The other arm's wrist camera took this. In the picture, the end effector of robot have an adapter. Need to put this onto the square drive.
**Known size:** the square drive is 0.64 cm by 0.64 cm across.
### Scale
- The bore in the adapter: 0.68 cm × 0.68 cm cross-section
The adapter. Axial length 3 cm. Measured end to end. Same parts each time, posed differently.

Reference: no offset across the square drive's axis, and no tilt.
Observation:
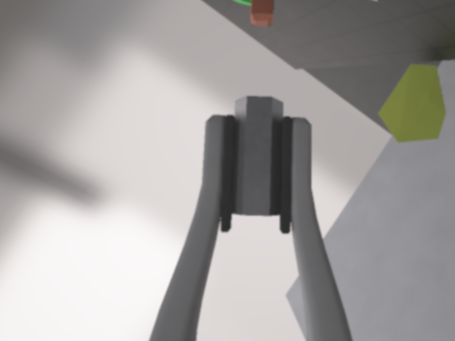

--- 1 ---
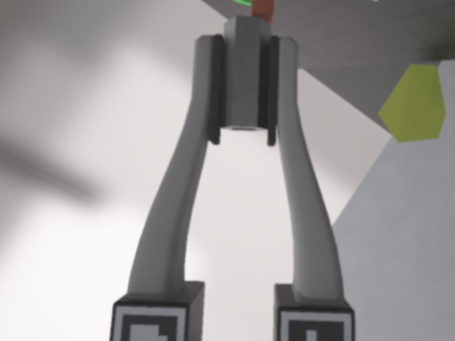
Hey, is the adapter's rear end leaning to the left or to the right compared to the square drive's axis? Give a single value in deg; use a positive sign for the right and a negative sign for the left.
0

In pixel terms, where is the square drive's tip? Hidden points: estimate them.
(261, 23)

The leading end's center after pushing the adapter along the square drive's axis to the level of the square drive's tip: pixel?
(247, 21)

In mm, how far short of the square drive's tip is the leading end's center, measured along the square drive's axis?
0 mm

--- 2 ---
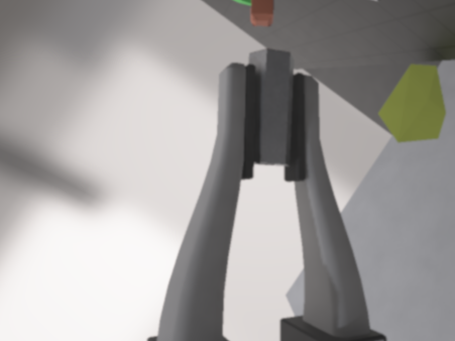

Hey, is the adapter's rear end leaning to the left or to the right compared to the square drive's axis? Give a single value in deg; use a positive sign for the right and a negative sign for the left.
-2

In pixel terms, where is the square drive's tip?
(261, 23)

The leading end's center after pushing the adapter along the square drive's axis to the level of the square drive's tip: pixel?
(272, 23)

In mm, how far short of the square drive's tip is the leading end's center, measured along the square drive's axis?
10 mm

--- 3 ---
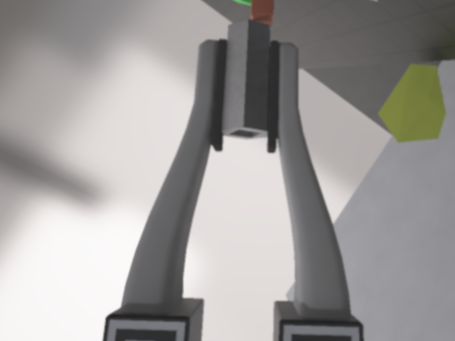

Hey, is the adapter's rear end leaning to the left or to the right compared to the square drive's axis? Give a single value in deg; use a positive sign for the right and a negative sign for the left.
0

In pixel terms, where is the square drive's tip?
(261, 23)

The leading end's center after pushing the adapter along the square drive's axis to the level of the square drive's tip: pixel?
(250, 22)

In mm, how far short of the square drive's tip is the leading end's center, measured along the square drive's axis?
2 mm
